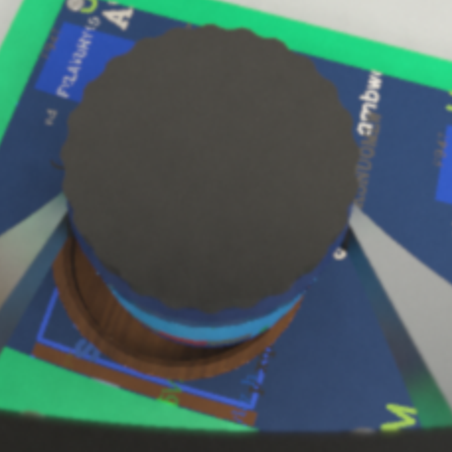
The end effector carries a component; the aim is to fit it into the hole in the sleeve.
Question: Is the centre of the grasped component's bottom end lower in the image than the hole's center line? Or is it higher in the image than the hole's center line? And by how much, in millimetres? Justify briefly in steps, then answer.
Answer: Lower end at [208, 244], hole at [180, 249]
Gap along the axis ≈ 1.5 mm
Pushed straight in, it lands at [207, 245]
Its miss has a component of 4.4 px up in the image
Scale that way ≈ 3.21 px/mm
Offset = 4.4 / 3.21 = 1.4 mm
Answer: Higher, 1.4 mm
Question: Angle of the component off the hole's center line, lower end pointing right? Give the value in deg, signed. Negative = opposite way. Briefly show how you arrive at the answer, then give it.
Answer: Lower end at [208, 244]
50 mm back along its center line: [209, 195]
If it were straight, that would be at [210, 197]
The difference has a component of 1.1 px left
At about 4.3 px/mm, that's 1.1 / 4.3 = 0.3 mm
Its top leans asin(0.3 / 50) = 0° that way
Answer: 0
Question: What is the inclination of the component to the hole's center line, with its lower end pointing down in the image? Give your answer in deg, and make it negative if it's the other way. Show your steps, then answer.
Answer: Lower end at [208, 244]
50 mm back along its center line: [209, 195]
If it were straight, that would be at [210, 197]
The difference has a component of 1.5 px up in the image
At about 4.09 px/mm, that's 1.5 / 4.09 = 0.4 mm
Its top leans asin(0.4 / 50) = 0° that way
Answer: 0
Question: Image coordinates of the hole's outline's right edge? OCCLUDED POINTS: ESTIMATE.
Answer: [293, 248]
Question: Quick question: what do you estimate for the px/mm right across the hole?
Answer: 3.3
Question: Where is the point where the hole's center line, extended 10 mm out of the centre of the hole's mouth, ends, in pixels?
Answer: [180, 242]
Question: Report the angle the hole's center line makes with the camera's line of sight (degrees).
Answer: 12 degrees
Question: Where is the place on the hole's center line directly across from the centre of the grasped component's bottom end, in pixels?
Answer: [180, 248]
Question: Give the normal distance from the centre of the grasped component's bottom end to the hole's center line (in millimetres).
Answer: 8.2 mm
